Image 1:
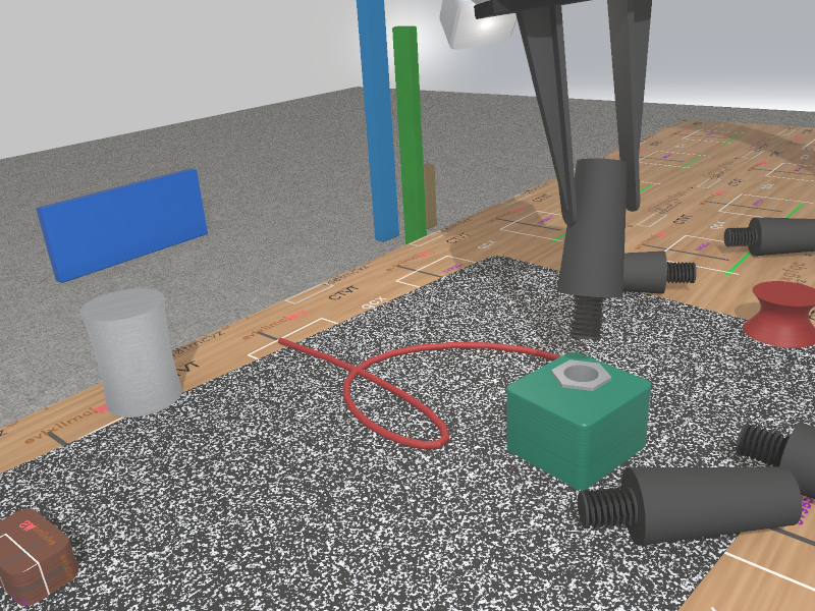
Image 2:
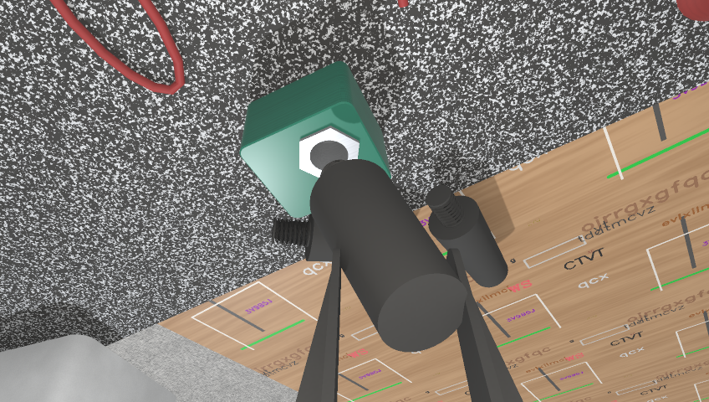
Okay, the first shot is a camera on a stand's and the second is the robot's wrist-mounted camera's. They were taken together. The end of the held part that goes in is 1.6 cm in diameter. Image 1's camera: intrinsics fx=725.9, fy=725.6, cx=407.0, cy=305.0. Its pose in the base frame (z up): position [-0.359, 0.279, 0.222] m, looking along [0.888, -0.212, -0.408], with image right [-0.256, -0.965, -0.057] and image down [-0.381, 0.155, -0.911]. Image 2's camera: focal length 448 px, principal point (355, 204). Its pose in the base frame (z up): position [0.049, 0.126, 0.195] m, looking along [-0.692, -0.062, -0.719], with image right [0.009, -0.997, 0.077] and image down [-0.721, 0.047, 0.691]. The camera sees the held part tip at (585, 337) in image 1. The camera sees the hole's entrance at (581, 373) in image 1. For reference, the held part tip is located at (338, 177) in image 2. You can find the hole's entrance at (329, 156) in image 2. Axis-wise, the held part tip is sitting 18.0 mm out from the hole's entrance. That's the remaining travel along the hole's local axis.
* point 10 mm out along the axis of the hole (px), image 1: (581, 355)
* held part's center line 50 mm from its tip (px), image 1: (594, 236)
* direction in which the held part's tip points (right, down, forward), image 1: [-0.07, 0.99, 0.09]
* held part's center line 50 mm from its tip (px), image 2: (377, 239)
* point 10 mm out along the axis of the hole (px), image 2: (329, 170)
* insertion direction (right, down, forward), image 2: [-0.08, -0.69, 0.72]
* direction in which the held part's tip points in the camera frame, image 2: [-0.28, -0.44, 0.86]
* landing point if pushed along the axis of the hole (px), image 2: (336, 150)
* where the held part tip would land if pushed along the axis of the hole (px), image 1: (584, 369)
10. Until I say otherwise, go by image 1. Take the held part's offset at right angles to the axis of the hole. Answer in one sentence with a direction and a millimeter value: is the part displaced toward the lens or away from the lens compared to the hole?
It is displaced 4.2 mm away from the lens.
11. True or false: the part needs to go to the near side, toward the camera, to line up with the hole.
True
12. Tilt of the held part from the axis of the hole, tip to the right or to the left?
left
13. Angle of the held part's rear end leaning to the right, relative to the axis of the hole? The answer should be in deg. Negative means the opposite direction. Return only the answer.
3
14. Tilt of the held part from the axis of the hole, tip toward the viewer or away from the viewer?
toward
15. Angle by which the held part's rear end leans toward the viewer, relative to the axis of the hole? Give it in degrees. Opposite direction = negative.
-20
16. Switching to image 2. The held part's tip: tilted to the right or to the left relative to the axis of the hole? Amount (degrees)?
left, 12°
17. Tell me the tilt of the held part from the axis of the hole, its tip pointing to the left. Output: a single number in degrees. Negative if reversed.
12
